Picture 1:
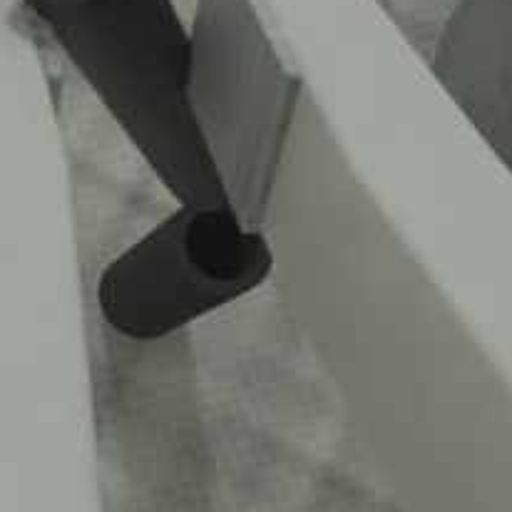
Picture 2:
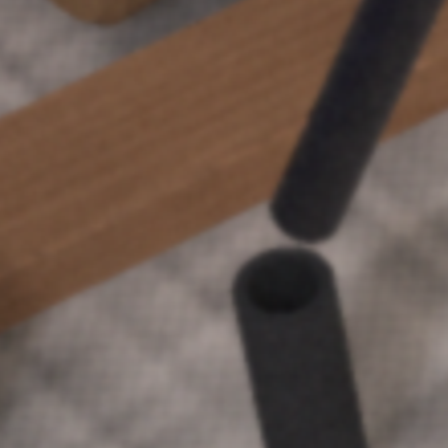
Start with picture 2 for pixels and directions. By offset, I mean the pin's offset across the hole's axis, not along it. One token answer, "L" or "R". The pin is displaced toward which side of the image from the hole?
R
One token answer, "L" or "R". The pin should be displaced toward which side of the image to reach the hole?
L
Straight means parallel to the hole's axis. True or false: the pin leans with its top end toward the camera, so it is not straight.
True
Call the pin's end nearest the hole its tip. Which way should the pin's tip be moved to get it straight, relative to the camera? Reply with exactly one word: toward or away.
toward
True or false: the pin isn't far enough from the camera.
True
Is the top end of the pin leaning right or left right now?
Right
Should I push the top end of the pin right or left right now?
Left
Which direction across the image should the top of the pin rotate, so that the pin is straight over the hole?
Left
